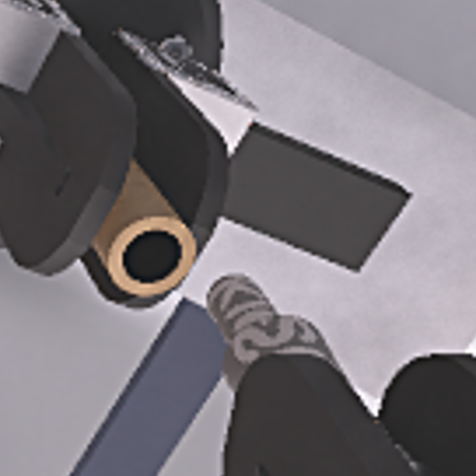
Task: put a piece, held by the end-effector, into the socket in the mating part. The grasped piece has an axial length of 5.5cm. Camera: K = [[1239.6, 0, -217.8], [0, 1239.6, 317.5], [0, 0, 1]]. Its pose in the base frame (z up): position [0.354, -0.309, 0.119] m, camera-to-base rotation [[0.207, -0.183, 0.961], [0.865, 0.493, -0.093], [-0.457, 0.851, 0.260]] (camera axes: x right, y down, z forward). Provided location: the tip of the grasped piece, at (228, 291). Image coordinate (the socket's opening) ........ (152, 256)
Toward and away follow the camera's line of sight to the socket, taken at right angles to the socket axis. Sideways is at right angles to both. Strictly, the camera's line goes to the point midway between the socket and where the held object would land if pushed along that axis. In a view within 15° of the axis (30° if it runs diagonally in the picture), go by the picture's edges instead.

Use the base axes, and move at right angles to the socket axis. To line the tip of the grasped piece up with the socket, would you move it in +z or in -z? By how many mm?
+z, 1.9 mm
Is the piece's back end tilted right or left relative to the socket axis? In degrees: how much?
left, 2 deg
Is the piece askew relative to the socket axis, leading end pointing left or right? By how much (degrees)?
right, 2 deg
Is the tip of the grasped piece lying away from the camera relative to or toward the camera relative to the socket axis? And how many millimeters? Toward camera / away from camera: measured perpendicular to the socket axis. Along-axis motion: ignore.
away, 4.9 mm
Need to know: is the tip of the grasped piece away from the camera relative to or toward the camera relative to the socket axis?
away
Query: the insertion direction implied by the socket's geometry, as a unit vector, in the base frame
[0.92, -0.35, -0.16]
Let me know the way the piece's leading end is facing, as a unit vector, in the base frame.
[0.93, -0.31, -0.18]
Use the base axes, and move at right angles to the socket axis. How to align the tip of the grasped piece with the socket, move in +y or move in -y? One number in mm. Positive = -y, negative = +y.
5.9
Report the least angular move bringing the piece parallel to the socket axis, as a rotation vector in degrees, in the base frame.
[-1, -1, -2]
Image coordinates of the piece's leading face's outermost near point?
(218, 278)
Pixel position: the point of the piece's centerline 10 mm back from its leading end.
(260, 339)
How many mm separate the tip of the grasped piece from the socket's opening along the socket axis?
6.0 mm
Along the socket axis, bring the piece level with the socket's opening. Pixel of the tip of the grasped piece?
(208, 265)
